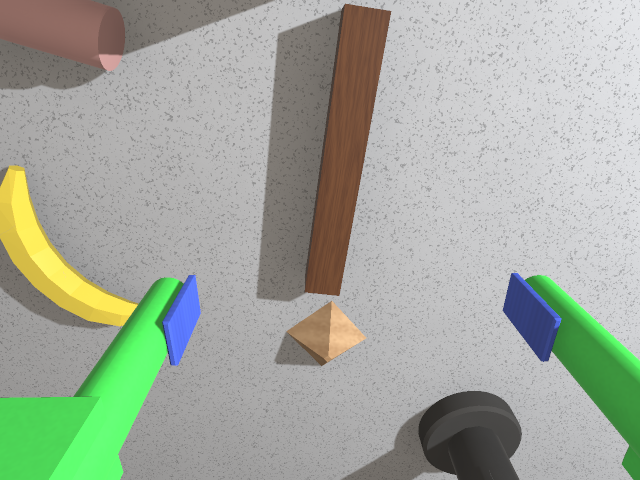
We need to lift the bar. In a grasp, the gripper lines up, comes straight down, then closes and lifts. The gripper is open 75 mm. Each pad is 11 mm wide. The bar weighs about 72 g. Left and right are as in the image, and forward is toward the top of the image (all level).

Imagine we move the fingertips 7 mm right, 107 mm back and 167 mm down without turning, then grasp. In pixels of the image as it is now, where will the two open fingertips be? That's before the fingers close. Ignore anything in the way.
(285, 296) and (387, 295)

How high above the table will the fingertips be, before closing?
18 mm

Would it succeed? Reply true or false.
false

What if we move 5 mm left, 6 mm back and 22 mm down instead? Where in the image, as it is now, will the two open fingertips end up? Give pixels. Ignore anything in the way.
(205, 272) and (454, 270)

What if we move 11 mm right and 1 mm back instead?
(244, 296) and (549, 294)

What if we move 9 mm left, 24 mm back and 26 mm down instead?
(200, 313) and (429, 311)
